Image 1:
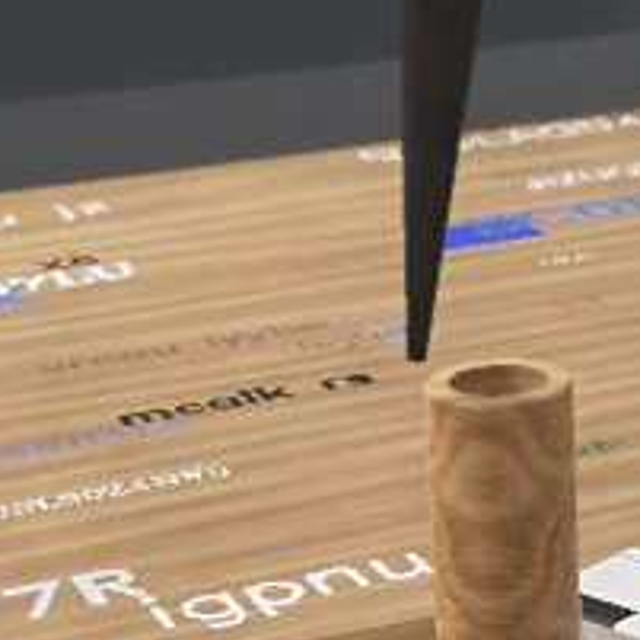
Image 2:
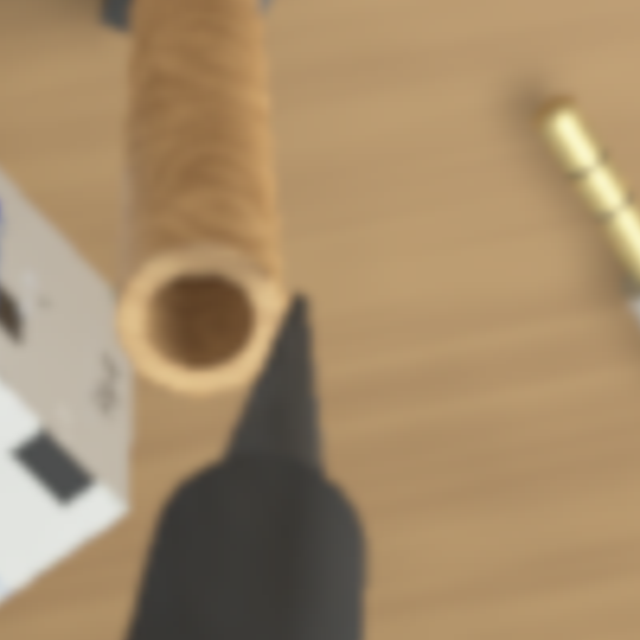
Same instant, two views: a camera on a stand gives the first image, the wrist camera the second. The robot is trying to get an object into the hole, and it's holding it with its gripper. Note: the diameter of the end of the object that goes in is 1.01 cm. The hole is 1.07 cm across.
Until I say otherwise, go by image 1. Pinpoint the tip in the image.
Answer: [416, 358]
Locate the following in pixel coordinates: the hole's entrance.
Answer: [498, 380]
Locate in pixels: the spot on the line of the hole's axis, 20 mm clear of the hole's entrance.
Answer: [490, 193]
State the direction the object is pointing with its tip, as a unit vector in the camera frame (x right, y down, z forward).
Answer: [-0.10, 0.90, 0.42]
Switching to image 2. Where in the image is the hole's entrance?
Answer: [200, 321]
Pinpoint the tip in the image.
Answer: [298, 302]
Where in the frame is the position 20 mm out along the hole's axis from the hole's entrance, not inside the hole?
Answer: [201, 433]
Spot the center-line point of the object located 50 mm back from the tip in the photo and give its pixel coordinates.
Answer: [260, 544]
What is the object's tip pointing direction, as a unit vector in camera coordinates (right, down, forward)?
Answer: [-0.01, -0.32, 0.95]
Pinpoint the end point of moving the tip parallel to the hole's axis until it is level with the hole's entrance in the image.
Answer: [296, 280]
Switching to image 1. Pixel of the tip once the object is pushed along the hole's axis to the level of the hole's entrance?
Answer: [418, 399]
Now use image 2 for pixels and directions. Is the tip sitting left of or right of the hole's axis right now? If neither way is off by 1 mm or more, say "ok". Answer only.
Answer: right
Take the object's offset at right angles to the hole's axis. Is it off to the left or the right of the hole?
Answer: right
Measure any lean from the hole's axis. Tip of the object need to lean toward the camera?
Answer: Yes
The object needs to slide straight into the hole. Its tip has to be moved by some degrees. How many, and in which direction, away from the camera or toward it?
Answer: 8 degrees, toward the camera.
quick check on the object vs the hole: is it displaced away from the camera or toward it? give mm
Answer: toward the camera, 3.8 mm
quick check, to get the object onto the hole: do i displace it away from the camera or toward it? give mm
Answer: away from the camera, 3.8 mm
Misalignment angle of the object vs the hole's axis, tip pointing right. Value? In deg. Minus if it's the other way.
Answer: 5
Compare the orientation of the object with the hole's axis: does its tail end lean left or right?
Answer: left
